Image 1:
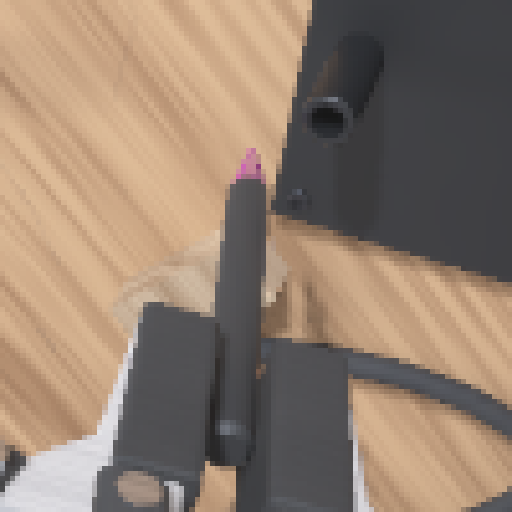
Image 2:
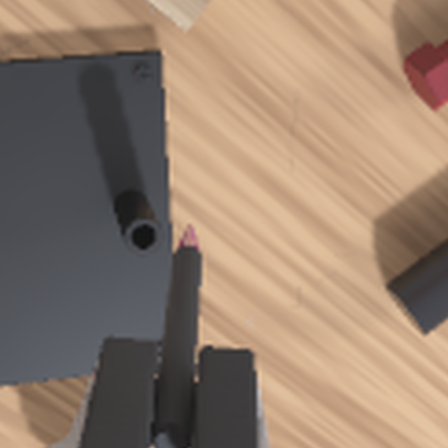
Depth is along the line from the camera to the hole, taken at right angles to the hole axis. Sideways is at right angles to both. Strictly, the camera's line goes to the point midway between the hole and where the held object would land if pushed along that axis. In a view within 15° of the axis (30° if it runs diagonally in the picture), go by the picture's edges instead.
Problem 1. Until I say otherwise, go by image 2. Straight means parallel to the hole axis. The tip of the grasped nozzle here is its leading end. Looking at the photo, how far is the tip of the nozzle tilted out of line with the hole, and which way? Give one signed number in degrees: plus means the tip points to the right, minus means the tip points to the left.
15°
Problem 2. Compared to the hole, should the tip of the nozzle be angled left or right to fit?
Left.
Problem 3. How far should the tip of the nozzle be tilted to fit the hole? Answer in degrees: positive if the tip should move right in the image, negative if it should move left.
-15°
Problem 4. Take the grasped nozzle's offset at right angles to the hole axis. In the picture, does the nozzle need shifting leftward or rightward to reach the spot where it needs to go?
It needs shifting leftward.
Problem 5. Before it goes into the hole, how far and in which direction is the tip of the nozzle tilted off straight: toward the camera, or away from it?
2° toward the camera
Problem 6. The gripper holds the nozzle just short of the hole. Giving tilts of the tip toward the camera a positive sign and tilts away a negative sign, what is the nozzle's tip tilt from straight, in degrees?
+2°
